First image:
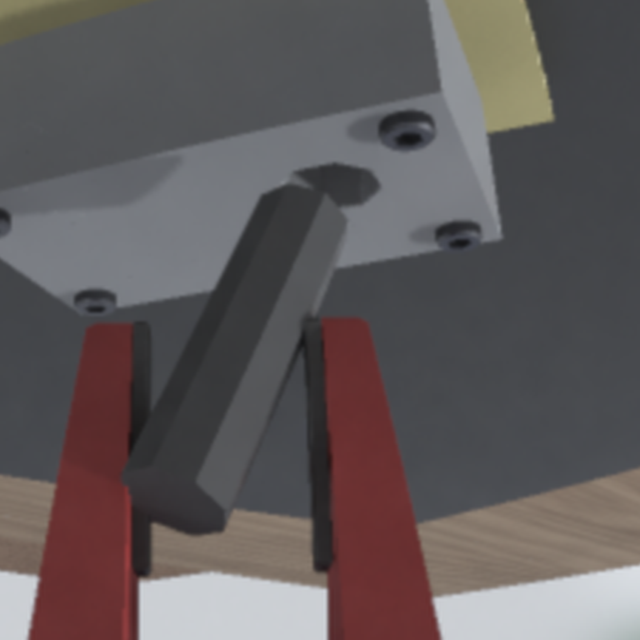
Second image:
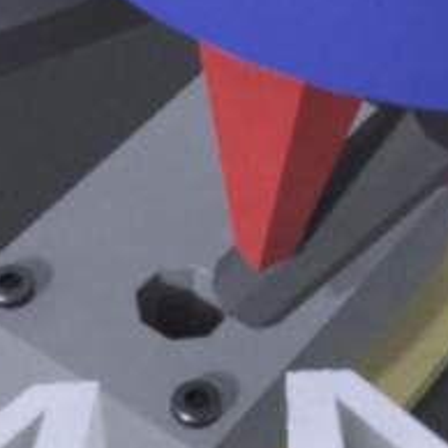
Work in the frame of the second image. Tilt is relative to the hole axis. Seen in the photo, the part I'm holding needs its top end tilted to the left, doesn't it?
Yes
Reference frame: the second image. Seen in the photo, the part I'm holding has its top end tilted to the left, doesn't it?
No
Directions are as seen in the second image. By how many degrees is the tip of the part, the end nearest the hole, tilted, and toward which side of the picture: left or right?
29° to the left
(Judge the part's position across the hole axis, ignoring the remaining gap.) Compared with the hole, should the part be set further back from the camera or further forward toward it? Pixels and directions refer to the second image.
Further back
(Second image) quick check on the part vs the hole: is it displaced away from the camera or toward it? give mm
toward the camera, 4 mm
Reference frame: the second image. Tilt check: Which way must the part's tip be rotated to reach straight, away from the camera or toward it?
The tip must be rotated 2° toward the camera.
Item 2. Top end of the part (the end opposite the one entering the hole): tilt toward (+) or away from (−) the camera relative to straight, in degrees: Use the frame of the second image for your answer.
2°
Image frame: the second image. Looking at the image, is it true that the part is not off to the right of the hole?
No
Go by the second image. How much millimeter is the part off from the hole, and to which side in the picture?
9 mm to the right
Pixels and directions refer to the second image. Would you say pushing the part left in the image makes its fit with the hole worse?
No
